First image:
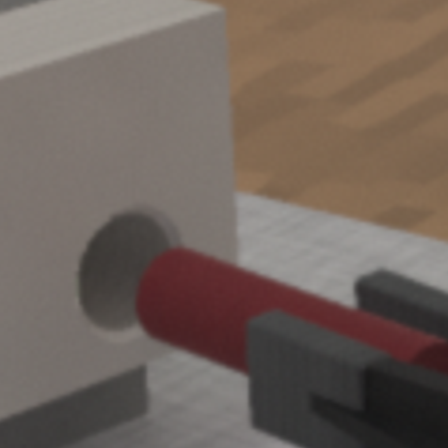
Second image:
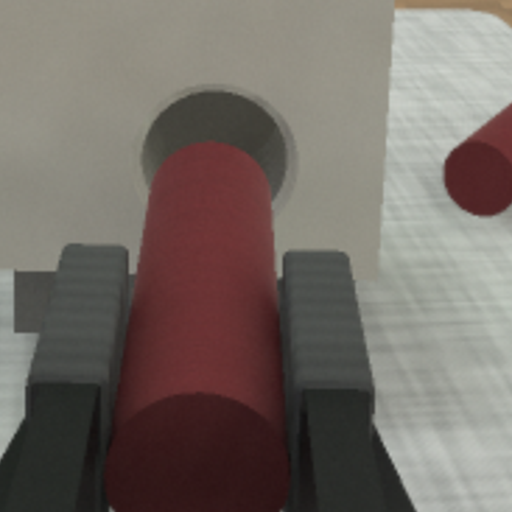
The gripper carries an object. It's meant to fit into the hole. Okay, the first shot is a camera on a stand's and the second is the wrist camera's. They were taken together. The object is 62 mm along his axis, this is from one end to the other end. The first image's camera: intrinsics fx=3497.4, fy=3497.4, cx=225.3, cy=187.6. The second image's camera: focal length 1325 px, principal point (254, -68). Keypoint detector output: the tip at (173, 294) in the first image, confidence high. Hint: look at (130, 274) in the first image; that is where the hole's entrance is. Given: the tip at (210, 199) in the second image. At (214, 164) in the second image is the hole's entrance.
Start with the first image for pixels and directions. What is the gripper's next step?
It's lined up and straight, so slide it straight in.
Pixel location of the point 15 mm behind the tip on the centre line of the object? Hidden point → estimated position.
(232, 316)
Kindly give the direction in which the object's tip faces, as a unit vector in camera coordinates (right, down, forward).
[-0.66, -0.22, 0.72]
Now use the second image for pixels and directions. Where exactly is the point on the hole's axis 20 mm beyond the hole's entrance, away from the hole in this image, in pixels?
(212, 221)
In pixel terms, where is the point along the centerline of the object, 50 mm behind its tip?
(200, 401)
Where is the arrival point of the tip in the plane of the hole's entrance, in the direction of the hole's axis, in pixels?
(211, 167)
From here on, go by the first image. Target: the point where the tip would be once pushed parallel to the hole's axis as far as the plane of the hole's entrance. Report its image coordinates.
(128, 277)
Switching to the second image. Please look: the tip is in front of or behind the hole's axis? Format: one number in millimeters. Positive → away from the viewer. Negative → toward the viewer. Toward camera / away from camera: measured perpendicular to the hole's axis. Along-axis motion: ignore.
0.5
